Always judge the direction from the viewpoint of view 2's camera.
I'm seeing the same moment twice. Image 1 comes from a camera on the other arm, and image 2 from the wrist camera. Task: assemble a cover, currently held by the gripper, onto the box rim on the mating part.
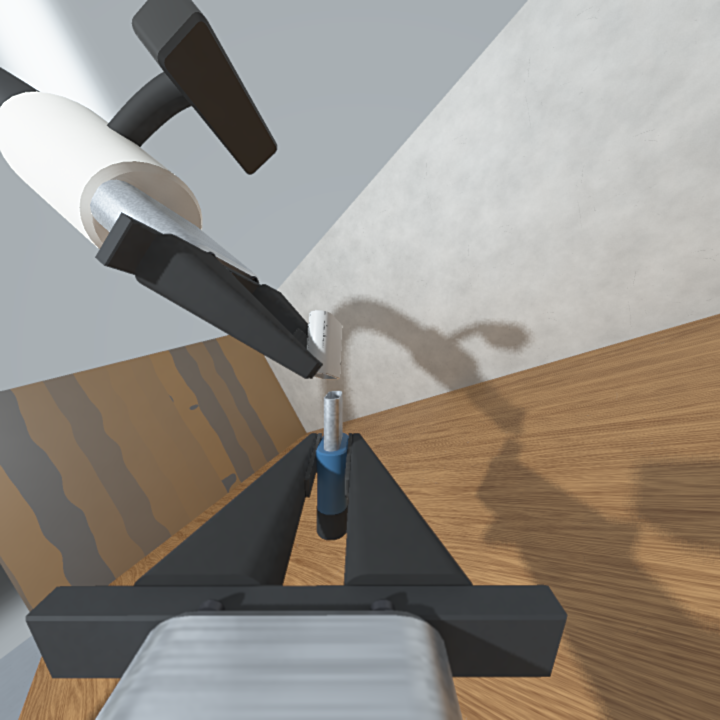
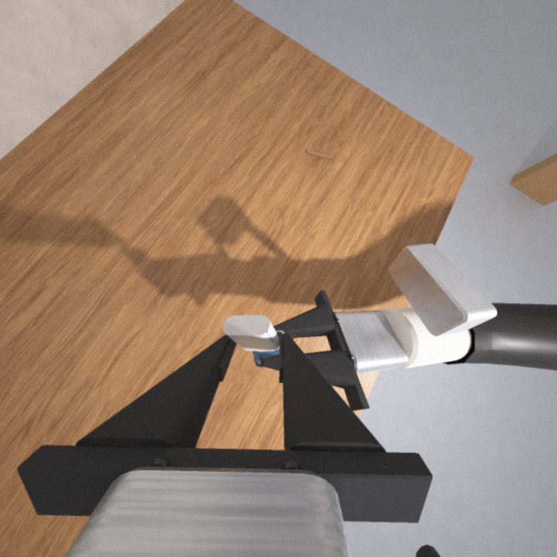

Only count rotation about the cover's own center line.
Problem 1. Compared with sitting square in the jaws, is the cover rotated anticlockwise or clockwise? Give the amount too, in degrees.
3° clockwise
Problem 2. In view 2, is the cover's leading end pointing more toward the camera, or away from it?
away
